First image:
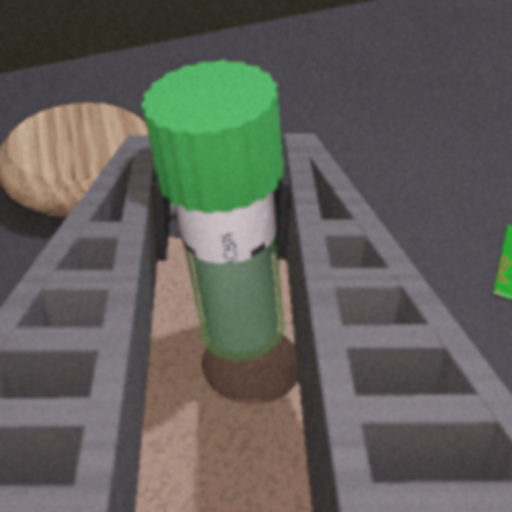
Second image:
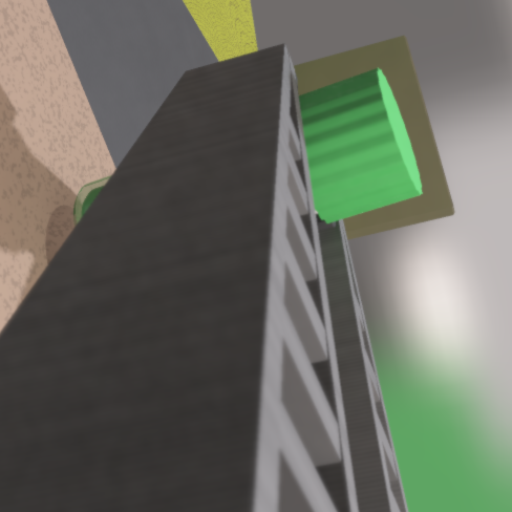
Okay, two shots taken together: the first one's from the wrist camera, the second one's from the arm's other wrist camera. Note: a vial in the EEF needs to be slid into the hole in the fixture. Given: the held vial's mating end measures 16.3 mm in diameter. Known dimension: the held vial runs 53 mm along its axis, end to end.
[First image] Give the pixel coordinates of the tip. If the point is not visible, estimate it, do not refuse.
x=243, y=330

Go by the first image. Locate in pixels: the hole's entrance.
x=251, y=362

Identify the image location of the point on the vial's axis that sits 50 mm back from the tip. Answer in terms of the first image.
x=212, y=113

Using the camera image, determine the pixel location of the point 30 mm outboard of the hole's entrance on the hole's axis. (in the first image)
x=255, y=244

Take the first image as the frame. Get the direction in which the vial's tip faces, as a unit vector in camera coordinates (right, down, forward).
[0.11, 0.79, 0.60]

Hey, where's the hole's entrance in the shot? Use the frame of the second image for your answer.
x=75, y=261

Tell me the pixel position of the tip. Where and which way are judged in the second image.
x=98, y=230

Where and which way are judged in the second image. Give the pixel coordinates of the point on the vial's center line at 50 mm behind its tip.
x=378, y=137

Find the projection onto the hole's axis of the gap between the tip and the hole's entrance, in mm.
4.1 mm

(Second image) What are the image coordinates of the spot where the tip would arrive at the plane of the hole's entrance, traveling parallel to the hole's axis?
x=76, y=236

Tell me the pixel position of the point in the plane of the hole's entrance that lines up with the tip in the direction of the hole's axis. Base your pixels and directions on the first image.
x=242, y=344

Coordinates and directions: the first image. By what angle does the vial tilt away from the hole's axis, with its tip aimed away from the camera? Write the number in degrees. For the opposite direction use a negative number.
2

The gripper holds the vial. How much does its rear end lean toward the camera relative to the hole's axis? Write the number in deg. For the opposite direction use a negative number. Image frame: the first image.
2

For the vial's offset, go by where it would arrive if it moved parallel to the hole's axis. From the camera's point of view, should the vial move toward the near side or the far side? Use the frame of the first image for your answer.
Toward the near side.

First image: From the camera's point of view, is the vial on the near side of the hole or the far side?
The far side.

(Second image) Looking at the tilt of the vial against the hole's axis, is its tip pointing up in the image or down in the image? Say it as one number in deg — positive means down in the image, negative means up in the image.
4

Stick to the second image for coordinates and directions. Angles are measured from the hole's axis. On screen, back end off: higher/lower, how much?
Higher, 4°
